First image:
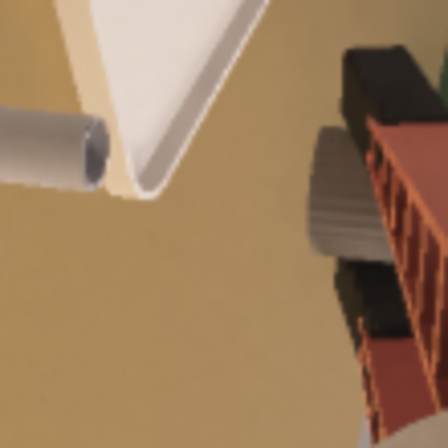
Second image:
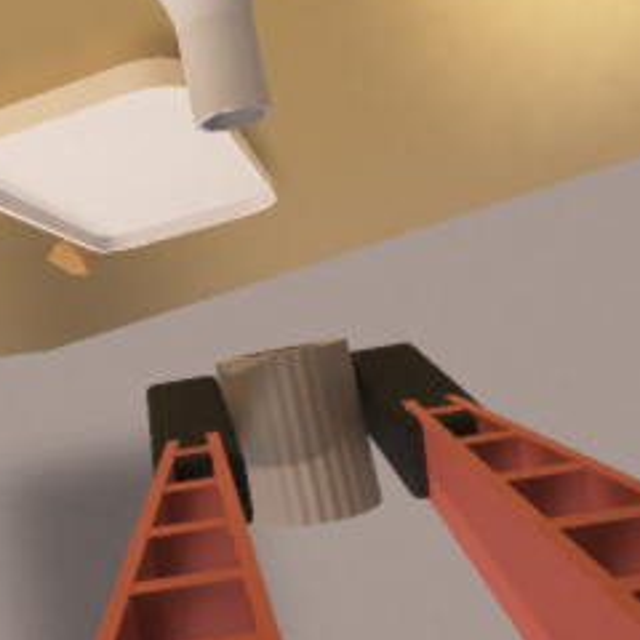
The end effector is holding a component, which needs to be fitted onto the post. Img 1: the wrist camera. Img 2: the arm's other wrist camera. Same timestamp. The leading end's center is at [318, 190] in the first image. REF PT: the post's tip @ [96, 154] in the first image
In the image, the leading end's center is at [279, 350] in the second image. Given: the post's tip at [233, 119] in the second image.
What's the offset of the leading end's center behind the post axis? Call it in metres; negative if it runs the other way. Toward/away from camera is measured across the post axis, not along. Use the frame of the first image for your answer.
-0.0027
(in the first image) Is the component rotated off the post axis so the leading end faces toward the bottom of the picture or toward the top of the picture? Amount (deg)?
down, 2°
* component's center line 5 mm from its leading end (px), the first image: [353, 193]
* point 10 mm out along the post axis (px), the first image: [157, 160]
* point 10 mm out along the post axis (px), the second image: [246, 182]
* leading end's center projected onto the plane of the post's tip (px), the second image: [232, 114]
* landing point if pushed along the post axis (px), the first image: [89, 164]
